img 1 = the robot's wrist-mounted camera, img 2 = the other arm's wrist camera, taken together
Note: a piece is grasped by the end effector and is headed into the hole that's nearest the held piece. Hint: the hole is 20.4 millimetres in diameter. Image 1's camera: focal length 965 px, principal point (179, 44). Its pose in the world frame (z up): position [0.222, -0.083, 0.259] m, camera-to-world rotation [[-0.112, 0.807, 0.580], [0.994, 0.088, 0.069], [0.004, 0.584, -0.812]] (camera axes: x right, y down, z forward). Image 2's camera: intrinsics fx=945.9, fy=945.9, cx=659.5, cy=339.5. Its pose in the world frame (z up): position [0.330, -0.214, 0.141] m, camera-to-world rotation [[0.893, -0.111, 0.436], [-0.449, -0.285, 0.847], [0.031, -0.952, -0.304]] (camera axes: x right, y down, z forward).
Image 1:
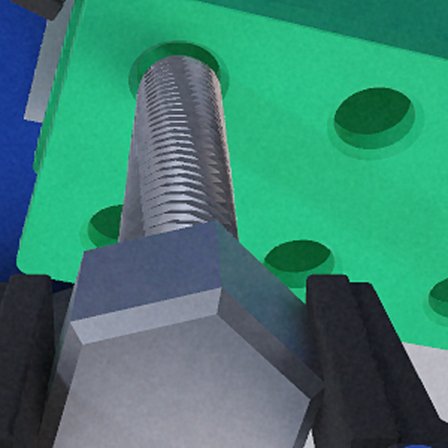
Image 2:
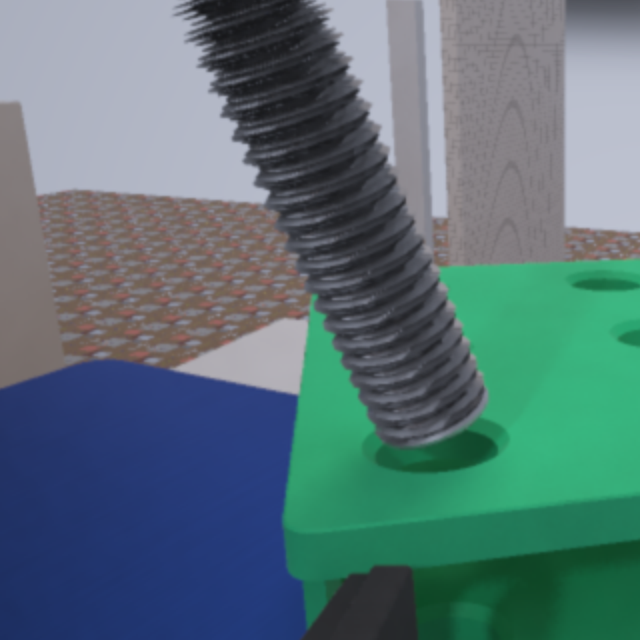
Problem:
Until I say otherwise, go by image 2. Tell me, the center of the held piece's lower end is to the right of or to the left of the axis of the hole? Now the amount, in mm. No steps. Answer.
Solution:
0.0 mm
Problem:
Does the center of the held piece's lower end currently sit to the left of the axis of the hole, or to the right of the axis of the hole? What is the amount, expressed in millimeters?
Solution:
0.0 mm
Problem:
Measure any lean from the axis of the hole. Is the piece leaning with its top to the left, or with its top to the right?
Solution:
Top to the left
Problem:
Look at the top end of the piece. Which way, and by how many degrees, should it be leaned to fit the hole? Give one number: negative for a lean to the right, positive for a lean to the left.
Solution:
-18°
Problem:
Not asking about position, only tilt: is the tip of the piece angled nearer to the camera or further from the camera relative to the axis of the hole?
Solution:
Further
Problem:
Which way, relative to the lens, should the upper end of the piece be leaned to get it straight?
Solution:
Away from the lens
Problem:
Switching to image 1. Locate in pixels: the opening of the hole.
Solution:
(179, 81)
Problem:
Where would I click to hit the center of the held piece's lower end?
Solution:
(179, 92)
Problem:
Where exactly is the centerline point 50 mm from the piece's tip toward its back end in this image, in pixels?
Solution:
(179, 178)
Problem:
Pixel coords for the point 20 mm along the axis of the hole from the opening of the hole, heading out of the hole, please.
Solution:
(179, 135)
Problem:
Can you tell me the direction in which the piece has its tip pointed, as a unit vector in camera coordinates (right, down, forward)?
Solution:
[0.00, -0.28, 0.96]
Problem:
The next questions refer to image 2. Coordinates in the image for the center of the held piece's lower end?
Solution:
(435, 416)
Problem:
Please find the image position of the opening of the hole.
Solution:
(436, 441)
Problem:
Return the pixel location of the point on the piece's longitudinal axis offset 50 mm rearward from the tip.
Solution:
(309, 134)
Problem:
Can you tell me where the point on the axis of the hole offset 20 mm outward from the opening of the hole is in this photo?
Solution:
(431, 328)
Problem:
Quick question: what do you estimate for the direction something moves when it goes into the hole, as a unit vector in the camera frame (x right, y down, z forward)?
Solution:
[-0.03, 0.95, 0.30]
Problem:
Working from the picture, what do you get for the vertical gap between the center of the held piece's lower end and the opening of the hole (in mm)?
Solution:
4.5 mm
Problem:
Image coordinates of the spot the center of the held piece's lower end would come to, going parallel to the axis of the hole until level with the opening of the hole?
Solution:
(436, 441)
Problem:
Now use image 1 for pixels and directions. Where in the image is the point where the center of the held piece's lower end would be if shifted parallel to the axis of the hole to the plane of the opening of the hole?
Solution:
(179, 81)
